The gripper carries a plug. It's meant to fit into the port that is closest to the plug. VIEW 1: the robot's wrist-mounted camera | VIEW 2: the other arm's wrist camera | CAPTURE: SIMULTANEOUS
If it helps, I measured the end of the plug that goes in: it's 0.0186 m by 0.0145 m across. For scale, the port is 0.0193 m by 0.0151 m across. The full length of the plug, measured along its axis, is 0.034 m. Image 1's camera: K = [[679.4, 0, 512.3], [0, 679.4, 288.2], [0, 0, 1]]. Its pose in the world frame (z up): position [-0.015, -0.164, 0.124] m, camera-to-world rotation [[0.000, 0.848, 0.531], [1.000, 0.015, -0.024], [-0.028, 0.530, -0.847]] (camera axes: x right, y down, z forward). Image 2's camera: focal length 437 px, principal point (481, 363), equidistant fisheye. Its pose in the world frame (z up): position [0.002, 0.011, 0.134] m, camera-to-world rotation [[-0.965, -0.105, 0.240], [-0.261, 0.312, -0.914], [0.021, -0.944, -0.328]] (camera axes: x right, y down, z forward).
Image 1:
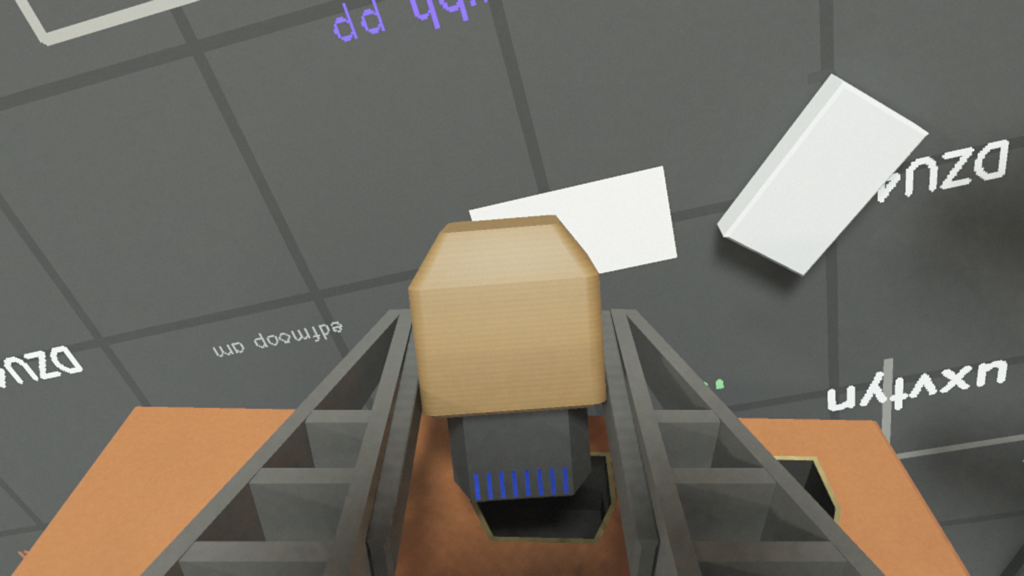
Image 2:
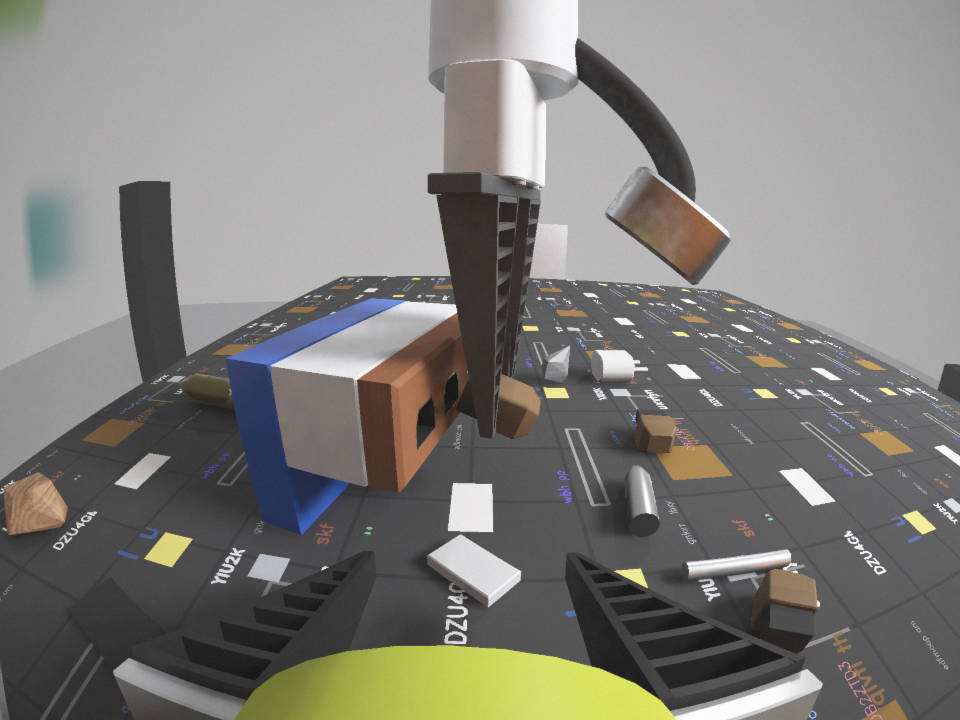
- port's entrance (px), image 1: (543, 493)
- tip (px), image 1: (522, 472)
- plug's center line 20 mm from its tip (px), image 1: (510, 332)
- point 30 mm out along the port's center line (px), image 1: (549, 321)
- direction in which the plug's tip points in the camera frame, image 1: [0.08, 0.98, 0.20]
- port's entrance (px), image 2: (451, 391)
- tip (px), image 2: (465, 388)
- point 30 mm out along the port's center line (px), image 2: (516, 399)
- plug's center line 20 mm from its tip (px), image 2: (505, 405)
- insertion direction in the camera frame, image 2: [-0.97, -0.11, 0.24]
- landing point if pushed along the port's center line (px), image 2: (453, 386)
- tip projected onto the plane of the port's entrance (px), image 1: (522, 500)
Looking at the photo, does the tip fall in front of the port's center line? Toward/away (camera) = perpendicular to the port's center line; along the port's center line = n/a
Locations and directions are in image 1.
yes
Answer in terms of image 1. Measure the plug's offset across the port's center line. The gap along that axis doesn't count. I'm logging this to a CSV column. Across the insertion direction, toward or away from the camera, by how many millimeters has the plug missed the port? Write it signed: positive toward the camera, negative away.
1.4
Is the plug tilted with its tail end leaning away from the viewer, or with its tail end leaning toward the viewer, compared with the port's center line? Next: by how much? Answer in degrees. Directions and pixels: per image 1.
20 degrees away
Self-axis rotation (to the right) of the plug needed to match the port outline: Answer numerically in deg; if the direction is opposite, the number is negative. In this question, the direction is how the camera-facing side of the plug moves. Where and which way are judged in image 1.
-2
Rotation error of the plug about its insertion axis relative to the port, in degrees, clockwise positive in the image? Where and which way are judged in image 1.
-2
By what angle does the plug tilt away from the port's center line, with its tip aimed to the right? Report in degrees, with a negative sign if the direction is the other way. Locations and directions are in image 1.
6
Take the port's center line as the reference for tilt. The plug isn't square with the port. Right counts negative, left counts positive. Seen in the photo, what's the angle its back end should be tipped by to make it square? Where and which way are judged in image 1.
-6°
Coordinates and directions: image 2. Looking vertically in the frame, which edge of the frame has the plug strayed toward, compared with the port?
The top edge
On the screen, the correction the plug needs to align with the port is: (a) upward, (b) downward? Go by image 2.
(b) downward
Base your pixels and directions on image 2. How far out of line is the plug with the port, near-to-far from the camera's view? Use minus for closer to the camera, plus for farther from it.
+2.1 mm
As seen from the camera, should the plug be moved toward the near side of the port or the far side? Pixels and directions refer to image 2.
near
